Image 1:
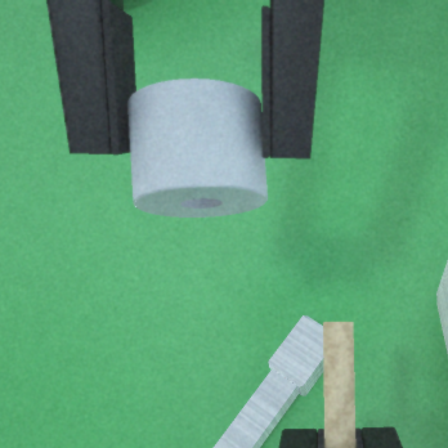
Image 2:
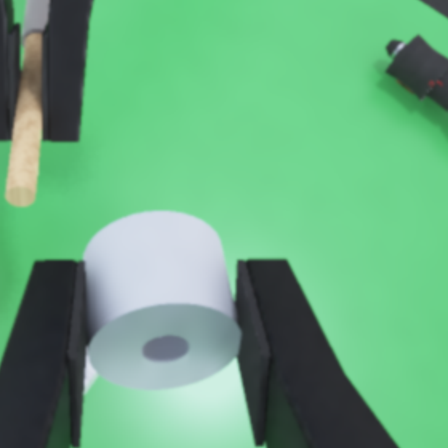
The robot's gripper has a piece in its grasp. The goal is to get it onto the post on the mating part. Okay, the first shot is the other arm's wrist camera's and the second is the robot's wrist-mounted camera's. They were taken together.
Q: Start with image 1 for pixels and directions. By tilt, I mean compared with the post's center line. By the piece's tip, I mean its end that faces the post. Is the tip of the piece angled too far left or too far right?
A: Too far right
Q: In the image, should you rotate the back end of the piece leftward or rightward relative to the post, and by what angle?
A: Rightward, 3°
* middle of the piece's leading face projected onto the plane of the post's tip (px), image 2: (147, 168)
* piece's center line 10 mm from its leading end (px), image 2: (159, 304)
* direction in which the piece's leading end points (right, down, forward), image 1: [0.08, 0.99, -0.07]
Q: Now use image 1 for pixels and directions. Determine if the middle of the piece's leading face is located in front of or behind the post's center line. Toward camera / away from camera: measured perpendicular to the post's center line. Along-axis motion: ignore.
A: in front
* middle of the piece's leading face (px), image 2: (152, 257)
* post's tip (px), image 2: (20, 196)
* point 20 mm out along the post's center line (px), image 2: (11, 275)
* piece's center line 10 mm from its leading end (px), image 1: (198, 151)
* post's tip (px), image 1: (338, 322)
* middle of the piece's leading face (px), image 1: (201, 203)
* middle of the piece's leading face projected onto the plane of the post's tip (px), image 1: (202, 322)
